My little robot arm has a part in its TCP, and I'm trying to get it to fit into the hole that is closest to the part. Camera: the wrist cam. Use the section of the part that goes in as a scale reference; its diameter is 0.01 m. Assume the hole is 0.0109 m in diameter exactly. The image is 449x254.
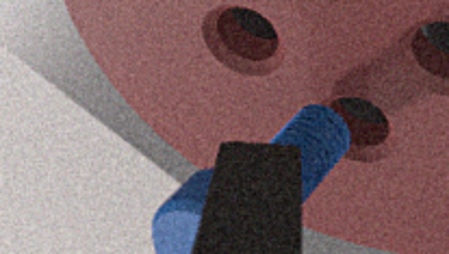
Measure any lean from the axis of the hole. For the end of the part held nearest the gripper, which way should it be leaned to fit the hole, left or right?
right
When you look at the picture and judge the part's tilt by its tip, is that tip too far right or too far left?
The tip is too far right.
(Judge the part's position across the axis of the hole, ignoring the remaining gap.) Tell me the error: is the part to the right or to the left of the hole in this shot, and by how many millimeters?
To the left, 4 millimeters
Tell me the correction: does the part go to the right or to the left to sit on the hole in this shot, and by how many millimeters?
To the right, 4 millimeters
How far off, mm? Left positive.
4 mm
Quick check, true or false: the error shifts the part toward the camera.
True
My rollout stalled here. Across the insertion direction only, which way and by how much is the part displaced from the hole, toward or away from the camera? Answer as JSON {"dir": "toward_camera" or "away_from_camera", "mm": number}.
{"dir": "toward_camera", "mm": 2}
